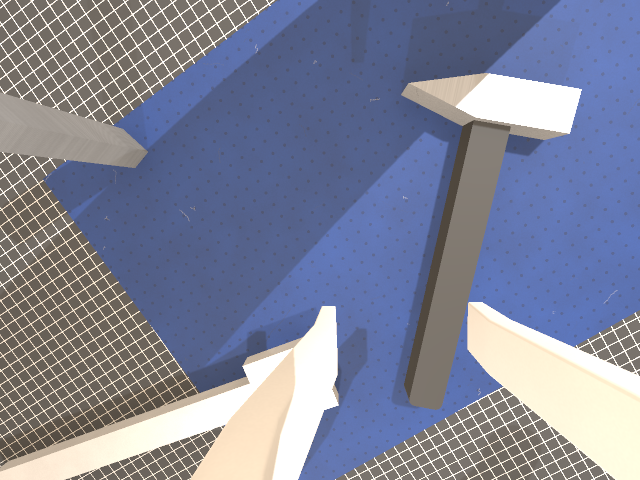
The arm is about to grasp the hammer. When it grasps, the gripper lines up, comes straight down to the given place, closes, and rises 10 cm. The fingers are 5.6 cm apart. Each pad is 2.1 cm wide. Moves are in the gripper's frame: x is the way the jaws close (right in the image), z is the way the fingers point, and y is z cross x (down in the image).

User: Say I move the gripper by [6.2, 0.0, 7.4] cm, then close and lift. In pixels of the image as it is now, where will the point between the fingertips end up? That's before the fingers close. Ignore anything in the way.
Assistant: [479, 280]

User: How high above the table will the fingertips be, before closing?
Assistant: 0.8 cm

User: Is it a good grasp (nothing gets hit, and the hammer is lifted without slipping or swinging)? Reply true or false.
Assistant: false

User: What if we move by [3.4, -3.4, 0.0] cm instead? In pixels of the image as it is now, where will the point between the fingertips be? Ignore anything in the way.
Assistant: [483, 248]

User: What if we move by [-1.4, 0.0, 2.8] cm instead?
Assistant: [364, 307]

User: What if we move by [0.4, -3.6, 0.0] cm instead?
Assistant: [409, 244]

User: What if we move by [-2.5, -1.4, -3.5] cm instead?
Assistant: [343, 328]

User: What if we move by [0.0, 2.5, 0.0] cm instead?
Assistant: [402, 381]

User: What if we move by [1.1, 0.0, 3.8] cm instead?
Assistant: [409, 300]

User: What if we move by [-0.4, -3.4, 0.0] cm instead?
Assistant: [391, 249]

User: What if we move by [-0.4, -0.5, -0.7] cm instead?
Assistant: [395, 324]
